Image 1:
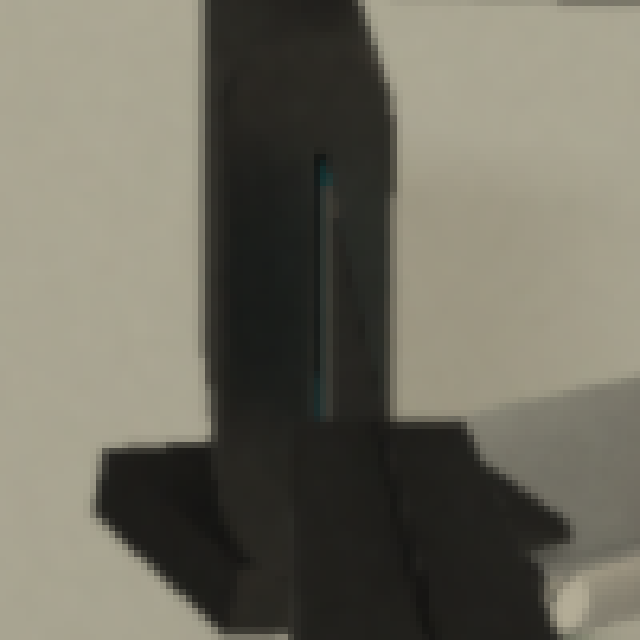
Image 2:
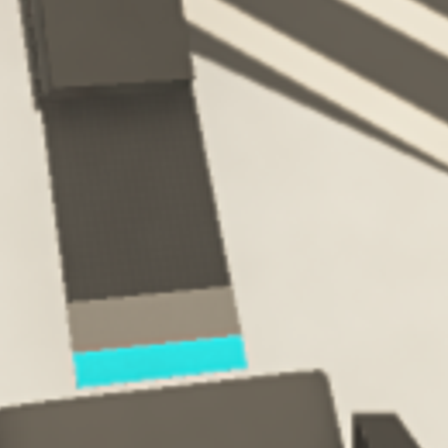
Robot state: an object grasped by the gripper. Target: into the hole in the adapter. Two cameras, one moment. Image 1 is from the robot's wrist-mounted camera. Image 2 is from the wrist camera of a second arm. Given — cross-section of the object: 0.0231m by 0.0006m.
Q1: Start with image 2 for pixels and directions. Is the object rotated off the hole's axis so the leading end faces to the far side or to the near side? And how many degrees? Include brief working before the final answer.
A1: Leading end at (164, 378)
30 mm back along its center line: (125, 141)
If it were straight, that would be at (125, 141)
The difference has a component of 0.0 px to the far side
At about 1.65 px/mm, that's 0.0 / 1.65 = 0.0 mm
Its tail end leans asin(0.0 / 30) = 0° that way
=> 0 degrees
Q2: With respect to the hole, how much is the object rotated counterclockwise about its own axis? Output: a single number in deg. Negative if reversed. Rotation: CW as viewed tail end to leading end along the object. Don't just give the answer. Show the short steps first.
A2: Across its leading end, its midline runs from (80, 388) to (245, 369)
Matched to the hole, that would run from (80, 388) to (245, 369)
So it's rolled about 0°
=> 0
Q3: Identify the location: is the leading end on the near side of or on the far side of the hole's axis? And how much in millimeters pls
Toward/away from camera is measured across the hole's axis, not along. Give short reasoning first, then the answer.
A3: Image 2: leading end at (164, 378), hole at (165, 389)
Image 1: leading end at (322, 302), hole at (320, 295)
Let g be the gap along the axis, d the offset away from image 2's camera, and s the offset to the right in image 2
s ≈ 0.0 mm
In image 2 it looks 1.2 mm out along the axis: 1.0 g - 0.06 d = 1.2
In image 1 it looks 0.0 mm across the axis (right is positive): -0.87 d + 0.5 s = 0.0
Solving: g = 1.2 mm, d = 0.0 mm
=> 0.0 mm
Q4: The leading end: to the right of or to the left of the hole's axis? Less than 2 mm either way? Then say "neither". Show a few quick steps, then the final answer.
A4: Leading end at (164, 378), hole at (165, 389)
Gap along the axis ≈ 1.2 mm
Pushed straight in, it lands at (165, 389)
Its miss has a component of 0.0 px right
Scale that way ≈ 7.84 px/mm
Offset = 0.0 / 7.84 = 0.0 mm
=> neither
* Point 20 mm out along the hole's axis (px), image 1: (348, 425)
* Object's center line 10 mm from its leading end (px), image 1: (335, 364)
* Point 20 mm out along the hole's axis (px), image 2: (138, 224)
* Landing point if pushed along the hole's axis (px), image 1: (320, 295)
